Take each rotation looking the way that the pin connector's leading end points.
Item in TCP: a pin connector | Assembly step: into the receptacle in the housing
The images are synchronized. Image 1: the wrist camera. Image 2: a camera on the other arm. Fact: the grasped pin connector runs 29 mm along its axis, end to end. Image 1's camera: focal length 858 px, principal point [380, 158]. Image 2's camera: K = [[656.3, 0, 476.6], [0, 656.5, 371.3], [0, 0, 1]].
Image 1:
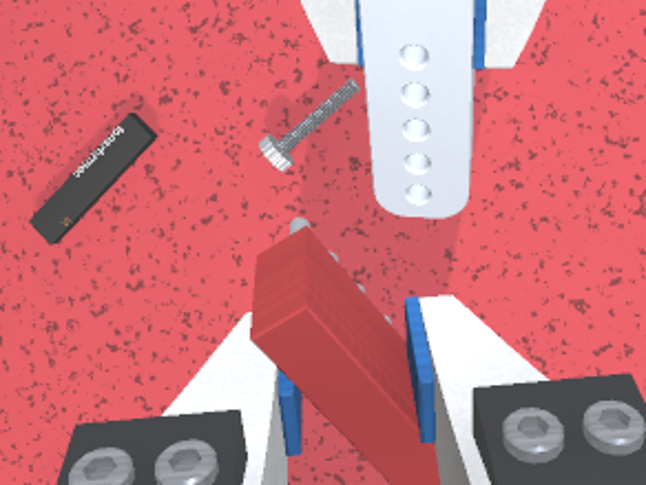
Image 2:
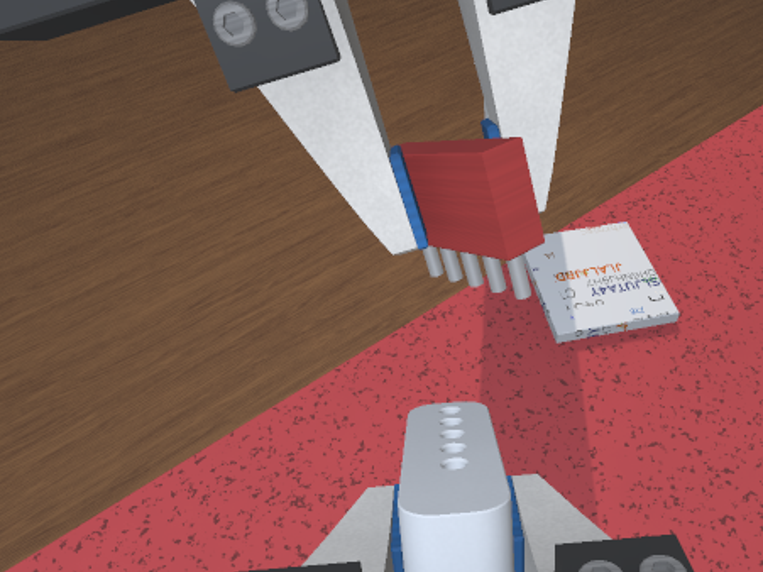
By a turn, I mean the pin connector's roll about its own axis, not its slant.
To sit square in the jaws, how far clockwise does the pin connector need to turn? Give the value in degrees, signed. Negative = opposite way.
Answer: 31
